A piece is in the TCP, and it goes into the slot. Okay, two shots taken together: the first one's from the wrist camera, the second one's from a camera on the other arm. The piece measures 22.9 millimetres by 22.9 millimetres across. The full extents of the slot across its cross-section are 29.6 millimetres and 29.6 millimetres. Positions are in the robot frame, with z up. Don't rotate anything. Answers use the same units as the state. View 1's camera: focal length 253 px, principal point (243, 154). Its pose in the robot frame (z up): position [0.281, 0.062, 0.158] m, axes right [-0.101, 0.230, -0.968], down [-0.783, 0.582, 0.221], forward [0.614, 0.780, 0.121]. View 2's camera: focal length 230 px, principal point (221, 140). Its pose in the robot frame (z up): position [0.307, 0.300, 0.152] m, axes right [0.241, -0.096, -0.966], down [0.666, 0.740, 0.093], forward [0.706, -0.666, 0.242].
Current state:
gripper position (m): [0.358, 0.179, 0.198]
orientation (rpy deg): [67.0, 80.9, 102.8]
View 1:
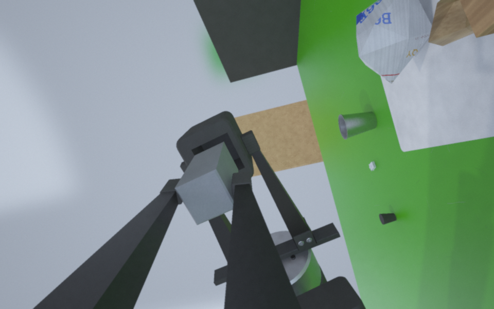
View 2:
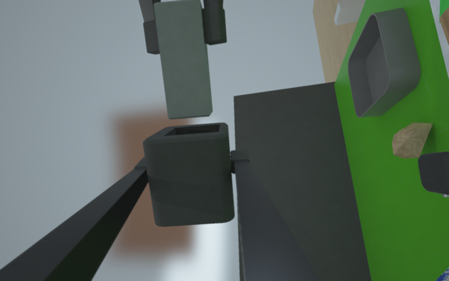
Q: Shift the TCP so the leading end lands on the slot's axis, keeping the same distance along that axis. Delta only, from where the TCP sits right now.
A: [0.000, 0.000, 0.000]

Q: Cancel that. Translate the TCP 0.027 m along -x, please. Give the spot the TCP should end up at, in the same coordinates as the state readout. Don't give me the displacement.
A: [0.331, 0.179, 0.198]
